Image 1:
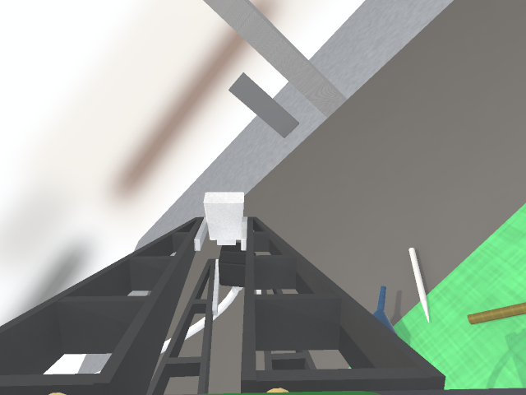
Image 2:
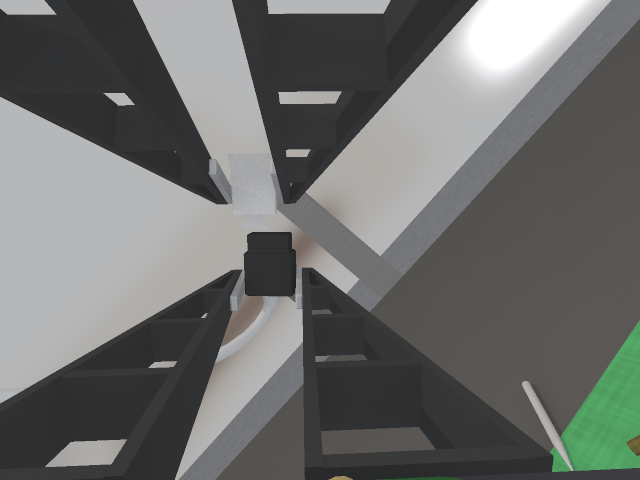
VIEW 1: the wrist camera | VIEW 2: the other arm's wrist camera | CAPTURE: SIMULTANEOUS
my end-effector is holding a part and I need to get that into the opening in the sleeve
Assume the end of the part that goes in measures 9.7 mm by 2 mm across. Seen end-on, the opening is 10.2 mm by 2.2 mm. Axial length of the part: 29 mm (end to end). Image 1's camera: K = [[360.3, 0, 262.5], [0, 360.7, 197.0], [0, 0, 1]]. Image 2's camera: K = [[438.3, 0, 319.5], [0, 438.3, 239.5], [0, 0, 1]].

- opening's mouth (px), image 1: (236, 247)
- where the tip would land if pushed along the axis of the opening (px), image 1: (226, 246)
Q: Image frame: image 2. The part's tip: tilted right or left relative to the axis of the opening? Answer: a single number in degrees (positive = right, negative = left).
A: 0.1
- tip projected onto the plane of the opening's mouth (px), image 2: (256, 233)
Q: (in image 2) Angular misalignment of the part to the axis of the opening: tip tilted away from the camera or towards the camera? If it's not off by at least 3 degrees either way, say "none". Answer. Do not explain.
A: none
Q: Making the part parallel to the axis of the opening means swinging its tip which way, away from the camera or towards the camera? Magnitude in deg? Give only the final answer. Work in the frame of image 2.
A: away, 0.2 degrees
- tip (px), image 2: (256, 229)
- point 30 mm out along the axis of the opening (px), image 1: (235, 199)
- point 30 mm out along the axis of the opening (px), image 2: (267, 155)
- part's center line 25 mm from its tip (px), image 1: (224, 204)
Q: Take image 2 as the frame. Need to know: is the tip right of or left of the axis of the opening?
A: left
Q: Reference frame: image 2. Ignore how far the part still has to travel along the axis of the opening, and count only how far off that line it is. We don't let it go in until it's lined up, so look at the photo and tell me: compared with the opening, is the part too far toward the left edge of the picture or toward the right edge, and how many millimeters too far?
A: Toward the left edge, 5 mm
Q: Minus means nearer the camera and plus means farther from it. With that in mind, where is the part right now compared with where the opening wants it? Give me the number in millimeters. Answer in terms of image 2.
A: +1 mm
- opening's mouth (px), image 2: (269, 233)
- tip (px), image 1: (226, 244)
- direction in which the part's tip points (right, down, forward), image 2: [0.01, 0.99, 0.15]
